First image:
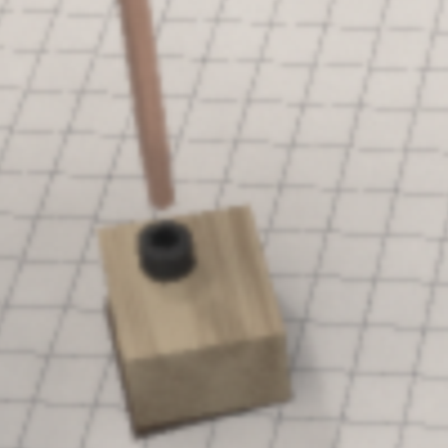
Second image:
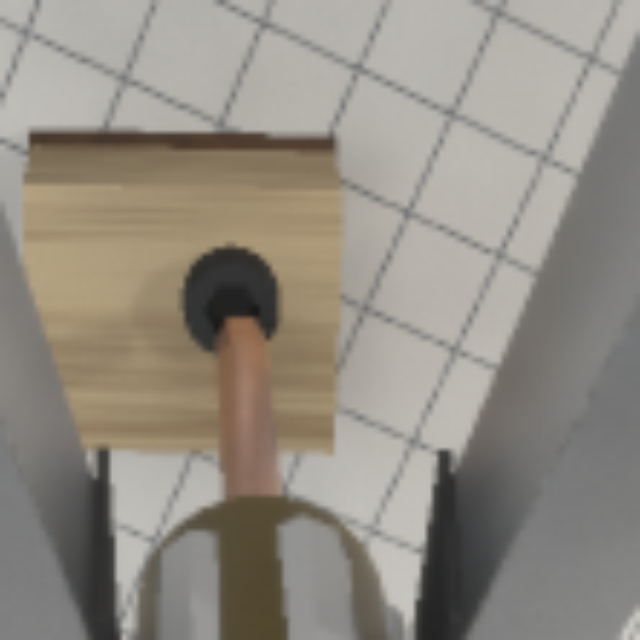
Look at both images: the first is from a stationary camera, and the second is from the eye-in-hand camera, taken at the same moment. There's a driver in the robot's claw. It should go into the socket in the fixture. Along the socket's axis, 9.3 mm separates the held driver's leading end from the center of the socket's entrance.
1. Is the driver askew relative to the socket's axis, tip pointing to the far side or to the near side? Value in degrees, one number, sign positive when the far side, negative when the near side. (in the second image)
0
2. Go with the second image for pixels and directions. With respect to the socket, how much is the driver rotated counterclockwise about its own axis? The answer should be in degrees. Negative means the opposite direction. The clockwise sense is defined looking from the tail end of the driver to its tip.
+1
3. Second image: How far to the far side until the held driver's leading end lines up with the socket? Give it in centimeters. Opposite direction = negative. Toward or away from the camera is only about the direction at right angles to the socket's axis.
-0.06
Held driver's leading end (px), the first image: [161, 201]
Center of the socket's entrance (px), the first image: [164, 238]
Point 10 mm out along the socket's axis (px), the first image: [159, 202]
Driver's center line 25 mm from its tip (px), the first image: [148, 106]
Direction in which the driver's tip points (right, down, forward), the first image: [-0.09, 0.62, 0.78]
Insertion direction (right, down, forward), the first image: [-0.09, 0.62, 0.78]
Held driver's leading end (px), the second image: [241, 339]
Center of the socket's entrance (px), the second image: [231, 311]
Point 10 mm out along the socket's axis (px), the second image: [233, 336]
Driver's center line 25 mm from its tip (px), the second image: [246, 409]
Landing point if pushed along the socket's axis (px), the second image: [239, 316]
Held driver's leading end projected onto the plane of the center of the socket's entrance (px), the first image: [166, 235]
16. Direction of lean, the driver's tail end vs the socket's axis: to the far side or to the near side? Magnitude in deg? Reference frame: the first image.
0°
